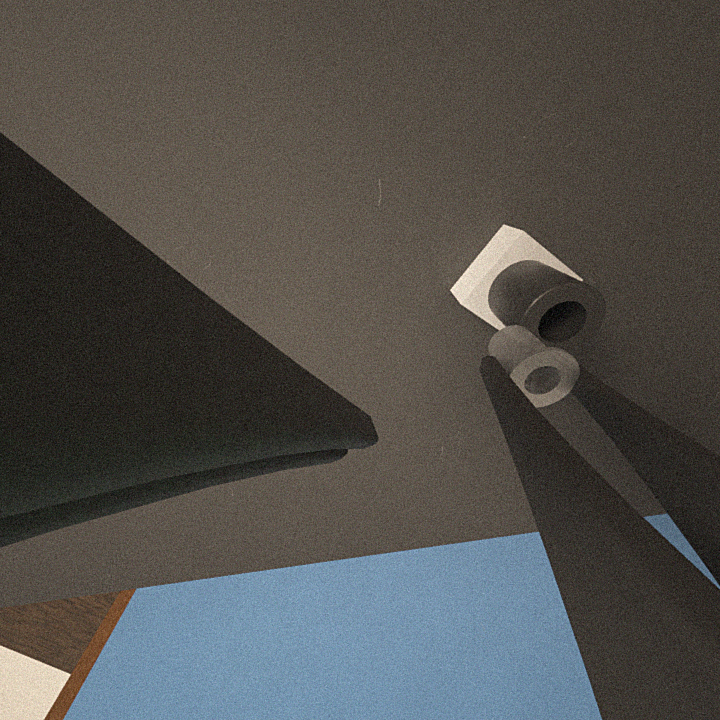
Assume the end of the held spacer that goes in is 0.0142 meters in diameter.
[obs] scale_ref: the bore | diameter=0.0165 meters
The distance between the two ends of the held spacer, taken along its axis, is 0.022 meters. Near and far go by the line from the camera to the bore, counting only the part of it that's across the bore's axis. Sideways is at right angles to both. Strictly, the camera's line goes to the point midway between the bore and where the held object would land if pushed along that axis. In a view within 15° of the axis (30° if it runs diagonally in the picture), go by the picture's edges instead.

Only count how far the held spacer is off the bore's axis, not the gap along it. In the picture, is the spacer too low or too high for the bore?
It's too low in the picture.

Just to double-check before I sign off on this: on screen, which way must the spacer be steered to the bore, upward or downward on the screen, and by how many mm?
Upward, 16.3 mm

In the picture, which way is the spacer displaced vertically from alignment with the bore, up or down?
Down

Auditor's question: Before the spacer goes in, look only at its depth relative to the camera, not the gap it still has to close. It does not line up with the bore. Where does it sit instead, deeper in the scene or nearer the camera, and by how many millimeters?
Nearer the camera, 15.2 mm

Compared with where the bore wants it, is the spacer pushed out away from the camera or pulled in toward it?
Pulled in

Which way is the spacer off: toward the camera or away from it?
Toward the camera, 15.2 mm.
